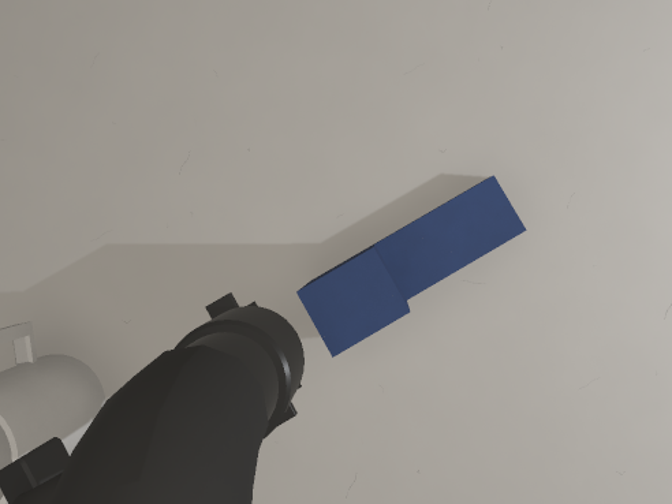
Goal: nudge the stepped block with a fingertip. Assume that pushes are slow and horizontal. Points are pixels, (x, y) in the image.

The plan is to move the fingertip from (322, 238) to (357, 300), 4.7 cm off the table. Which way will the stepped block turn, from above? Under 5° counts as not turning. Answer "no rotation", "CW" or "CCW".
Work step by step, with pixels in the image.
In the image, it goes mostly down.
The center of mass is at (386, 275).
The push's line passes left of the center of mass.
Pushing down, left of the center of mass, turns it counterclockwise.
Answer: CCW
